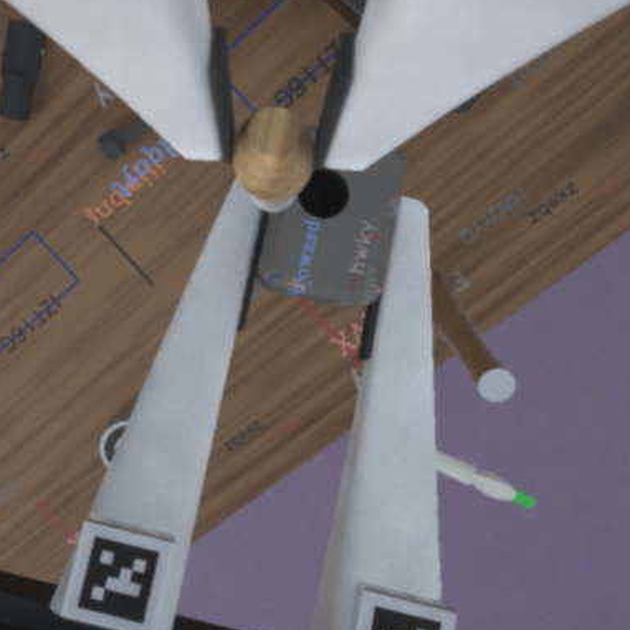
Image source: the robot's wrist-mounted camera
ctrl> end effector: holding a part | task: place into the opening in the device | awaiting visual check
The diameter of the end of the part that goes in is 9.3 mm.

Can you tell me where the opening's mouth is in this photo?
[323, 193]

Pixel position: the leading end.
[273, 189]

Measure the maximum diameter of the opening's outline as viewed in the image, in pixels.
49

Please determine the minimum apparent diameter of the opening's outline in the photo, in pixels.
47

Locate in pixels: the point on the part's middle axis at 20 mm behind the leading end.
[273, 162]

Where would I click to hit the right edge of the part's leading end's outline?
[295, 189]

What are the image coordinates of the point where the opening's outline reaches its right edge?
[347, 193]

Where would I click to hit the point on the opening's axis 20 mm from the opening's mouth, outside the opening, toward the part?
[344, 169]

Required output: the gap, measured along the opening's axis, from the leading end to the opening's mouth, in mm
4.1

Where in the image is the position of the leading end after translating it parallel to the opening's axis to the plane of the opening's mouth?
[271, 193]

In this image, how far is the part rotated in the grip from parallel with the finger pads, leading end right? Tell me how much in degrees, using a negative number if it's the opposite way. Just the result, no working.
1

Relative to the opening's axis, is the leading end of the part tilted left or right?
right

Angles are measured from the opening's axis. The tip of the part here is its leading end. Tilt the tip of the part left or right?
Left

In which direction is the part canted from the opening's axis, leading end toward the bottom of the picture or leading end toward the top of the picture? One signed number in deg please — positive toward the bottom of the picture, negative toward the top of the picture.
1

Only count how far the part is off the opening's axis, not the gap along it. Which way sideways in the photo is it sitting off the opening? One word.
left

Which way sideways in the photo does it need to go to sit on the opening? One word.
right
